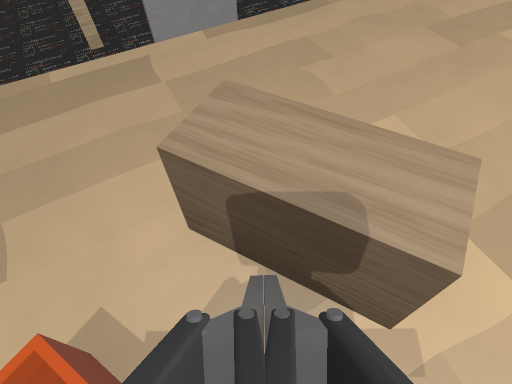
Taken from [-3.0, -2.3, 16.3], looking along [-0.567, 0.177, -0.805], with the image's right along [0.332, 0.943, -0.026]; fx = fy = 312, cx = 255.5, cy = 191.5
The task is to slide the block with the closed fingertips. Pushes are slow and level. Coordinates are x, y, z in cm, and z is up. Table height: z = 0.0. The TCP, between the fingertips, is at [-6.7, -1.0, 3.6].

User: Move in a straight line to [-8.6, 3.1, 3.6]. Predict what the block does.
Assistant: It slides, and turns counterclockwise by about 20° (seen from above).

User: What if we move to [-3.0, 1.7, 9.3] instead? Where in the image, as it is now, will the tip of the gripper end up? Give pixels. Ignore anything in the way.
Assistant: [450, 341]

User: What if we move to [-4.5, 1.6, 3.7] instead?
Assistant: [348, 330]

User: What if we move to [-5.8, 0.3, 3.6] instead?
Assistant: [303, 311]

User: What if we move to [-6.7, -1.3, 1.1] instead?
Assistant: [257, 320]

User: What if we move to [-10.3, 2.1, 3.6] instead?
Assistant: [297, 208]

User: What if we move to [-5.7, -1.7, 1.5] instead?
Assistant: [256, 342]
